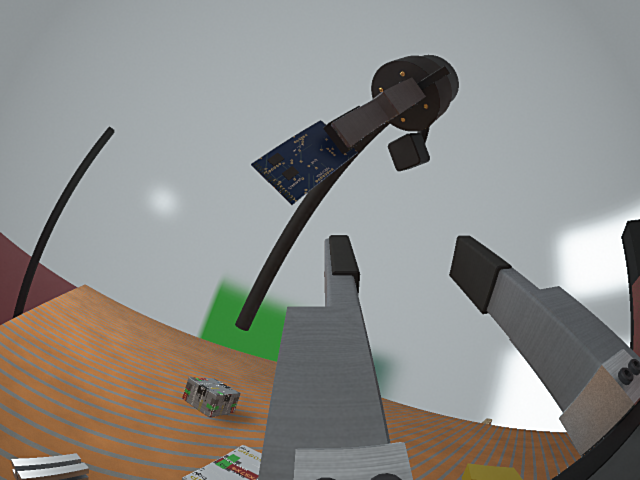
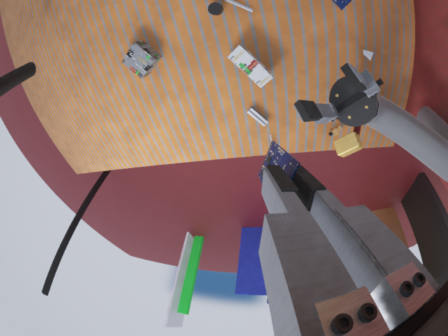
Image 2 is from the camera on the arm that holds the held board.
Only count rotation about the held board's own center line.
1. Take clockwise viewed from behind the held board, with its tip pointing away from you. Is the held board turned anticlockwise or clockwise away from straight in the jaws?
Clockwise

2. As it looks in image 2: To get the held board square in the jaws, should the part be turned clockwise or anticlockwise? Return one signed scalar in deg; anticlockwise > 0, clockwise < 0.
+18
